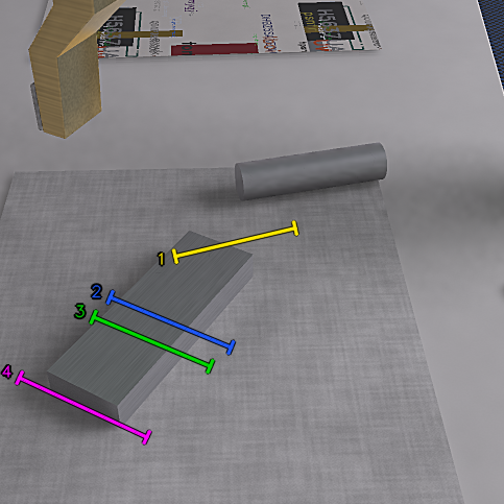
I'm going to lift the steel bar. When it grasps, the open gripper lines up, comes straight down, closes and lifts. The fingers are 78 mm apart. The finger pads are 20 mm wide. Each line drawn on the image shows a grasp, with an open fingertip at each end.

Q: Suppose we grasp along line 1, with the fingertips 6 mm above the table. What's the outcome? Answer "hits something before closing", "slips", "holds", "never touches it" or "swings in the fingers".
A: hits something before closing
